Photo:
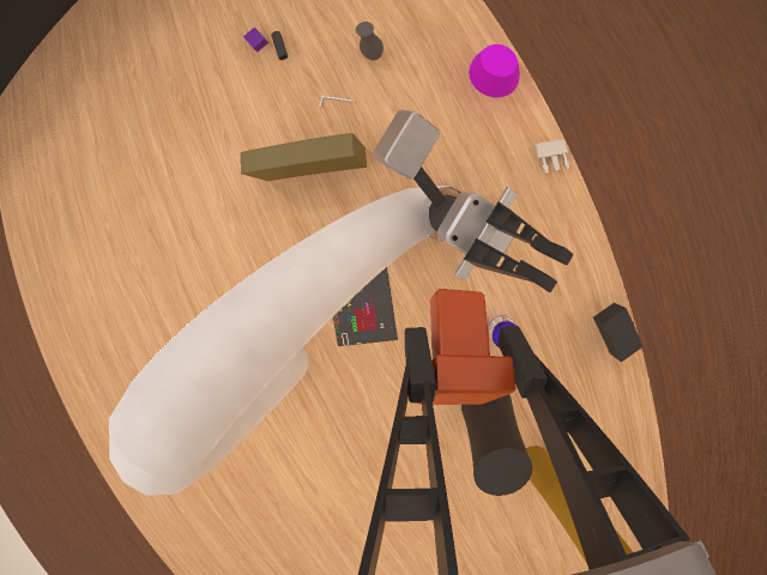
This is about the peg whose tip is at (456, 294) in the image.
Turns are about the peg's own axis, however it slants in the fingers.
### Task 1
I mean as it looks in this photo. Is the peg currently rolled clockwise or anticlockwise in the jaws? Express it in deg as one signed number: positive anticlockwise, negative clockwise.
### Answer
-10
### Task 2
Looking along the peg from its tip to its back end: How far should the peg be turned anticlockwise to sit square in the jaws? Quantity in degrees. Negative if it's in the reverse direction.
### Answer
-10
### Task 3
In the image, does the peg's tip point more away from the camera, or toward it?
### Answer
Away
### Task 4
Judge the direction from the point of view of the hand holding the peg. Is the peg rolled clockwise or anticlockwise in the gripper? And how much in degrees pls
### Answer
10° clockwise
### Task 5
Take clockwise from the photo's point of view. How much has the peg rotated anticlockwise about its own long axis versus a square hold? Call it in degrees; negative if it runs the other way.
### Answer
-10
